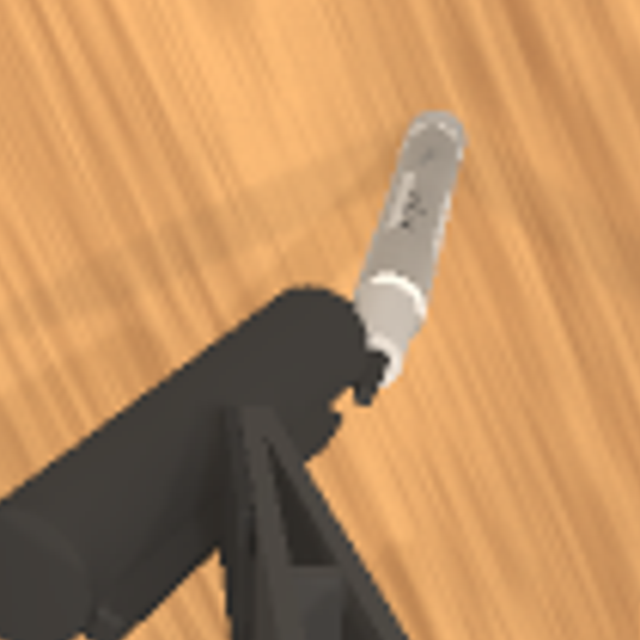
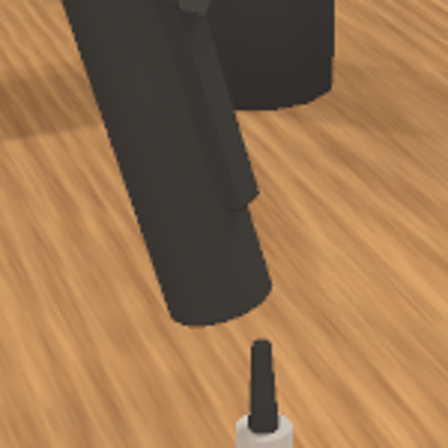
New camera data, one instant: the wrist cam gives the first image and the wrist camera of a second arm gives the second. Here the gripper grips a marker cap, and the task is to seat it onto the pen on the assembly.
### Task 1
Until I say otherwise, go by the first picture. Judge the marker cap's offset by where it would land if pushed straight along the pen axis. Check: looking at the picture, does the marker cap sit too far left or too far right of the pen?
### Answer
Too far left

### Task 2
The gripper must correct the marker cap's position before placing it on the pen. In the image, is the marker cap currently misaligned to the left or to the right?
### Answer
To the left

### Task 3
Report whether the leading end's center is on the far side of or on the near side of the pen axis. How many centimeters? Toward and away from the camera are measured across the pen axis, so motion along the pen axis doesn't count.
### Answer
0.5 cm to the near side

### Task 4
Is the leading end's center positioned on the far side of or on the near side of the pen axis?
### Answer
Near side

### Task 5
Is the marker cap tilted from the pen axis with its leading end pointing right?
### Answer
Yes

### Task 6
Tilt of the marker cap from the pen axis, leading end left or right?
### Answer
Right
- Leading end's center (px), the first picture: x=315, y=340
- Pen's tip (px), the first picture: x=363, y=398
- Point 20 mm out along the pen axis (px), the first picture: x=338, y=484
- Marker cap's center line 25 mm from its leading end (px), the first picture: x=204, y=430
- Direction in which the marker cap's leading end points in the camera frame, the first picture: [0.47, -0.32, 0.82]
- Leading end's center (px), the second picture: x=221, y=300
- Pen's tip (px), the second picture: x=261, y=343
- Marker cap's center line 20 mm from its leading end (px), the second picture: x=164, y=126
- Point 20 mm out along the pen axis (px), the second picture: x=256, y=161
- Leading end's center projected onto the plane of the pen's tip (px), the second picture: x=222, y=313
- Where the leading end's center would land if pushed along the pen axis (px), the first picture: x=317, y=334
